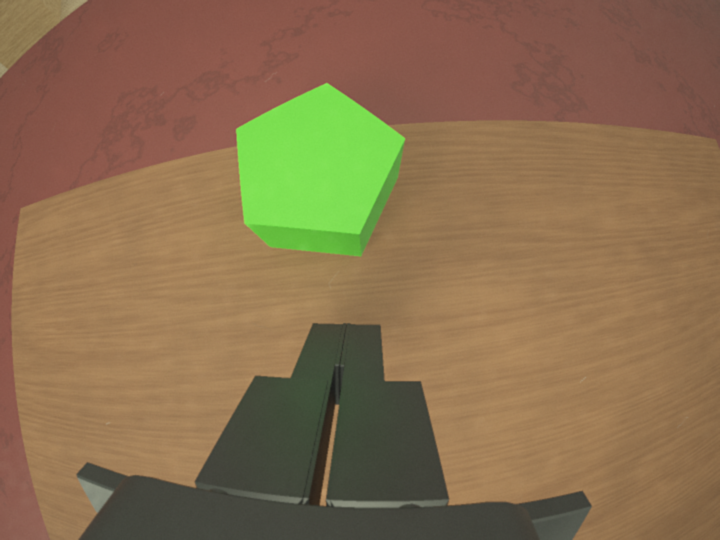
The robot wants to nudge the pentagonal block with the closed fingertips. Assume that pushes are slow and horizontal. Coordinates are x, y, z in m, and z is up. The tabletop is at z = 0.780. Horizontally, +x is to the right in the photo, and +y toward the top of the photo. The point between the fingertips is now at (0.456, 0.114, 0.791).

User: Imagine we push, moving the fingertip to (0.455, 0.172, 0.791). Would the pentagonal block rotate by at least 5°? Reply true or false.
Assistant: true
